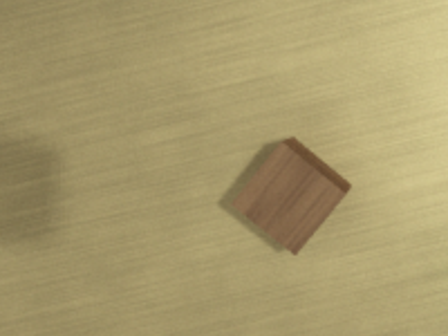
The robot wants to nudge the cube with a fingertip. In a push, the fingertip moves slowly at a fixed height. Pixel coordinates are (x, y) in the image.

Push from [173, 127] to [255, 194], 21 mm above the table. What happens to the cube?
It slides, and turns counterclockwise by about 15° (seen from above).
